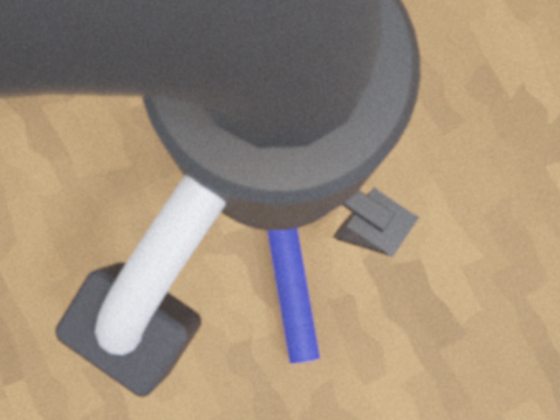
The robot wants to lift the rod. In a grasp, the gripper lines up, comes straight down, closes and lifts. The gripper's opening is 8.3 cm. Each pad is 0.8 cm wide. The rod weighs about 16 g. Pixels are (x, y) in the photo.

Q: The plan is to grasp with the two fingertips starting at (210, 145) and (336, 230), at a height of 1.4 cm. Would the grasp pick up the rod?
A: No
